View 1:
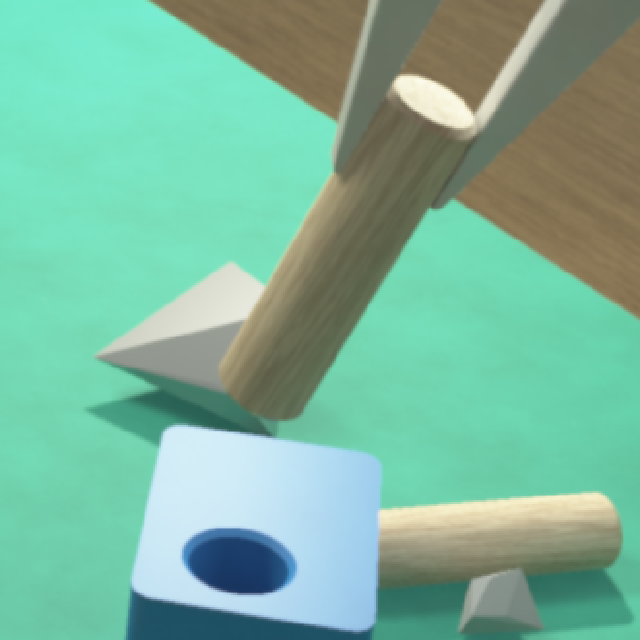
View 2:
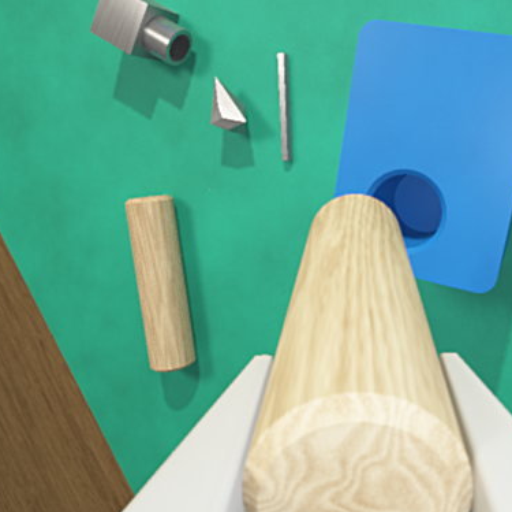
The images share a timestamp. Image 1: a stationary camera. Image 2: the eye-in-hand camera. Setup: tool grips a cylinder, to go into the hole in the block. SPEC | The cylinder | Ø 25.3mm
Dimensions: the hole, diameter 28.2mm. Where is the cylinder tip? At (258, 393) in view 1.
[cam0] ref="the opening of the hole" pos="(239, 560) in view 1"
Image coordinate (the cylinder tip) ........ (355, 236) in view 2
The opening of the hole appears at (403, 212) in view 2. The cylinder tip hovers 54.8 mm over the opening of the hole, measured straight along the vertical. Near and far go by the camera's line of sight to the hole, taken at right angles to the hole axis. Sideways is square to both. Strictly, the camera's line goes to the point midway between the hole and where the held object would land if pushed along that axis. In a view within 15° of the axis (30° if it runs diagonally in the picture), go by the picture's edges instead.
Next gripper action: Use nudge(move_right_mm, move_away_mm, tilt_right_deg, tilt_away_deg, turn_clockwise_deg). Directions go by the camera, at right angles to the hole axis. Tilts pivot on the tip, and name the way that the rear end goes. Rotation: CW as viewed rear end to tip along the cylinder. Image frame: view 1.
nudge(0.7, 0.1, -20, 4, 0)
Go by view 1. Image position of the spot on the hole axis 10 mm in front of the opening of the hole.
(243, 531)
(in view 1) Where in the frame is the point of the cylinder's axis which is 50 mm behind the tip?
(343, 251)
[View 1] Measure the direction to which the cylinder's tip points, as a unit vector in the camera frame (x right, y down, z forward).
[-0.36, 0.78, 0.51]
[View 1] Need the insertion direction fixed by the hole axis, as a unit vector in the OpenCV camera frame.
[-0.05, 0.90, 0.43]
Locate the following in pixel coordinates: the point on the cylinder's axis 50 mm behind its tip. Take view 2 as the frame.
(355, 312)
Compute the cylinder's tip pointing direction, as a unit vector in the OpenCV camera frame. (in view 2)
[-0.02, -0.28, 0.96]
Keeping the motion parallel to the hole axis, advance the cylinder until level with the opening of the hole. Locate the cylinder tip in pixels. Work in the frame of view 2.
(402, 212)
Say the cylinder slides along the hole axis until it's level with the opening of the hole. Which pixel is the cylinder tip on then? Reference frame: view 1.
(236, 560)
